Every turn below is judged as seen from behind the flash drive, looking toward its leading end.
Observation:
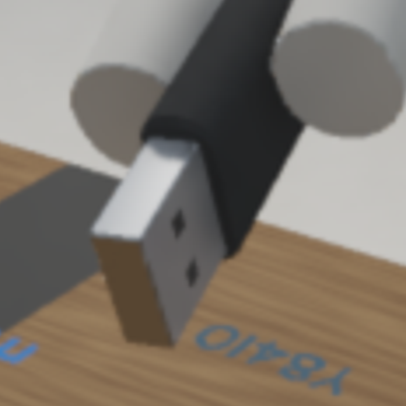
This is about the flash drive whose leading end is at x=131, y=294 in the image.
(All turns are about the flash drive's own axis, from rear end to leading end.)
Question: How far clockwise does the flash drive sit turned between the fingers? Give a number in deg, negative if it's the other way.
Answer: -13
